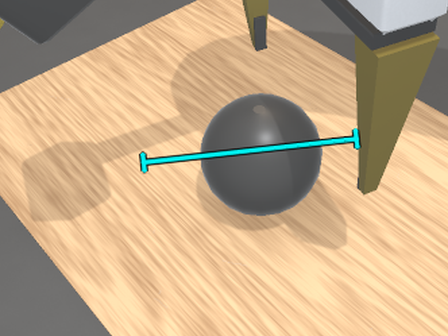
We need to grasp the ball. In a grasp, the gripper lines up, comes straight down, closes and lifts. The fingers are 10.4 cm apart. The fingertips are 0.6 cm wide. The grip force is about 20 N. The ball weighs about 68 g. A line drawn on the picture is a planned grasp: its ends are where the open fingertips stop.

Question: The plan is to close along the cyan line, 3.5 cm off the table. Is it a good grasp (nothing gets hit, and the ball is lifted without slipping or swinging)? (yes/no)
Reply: yes
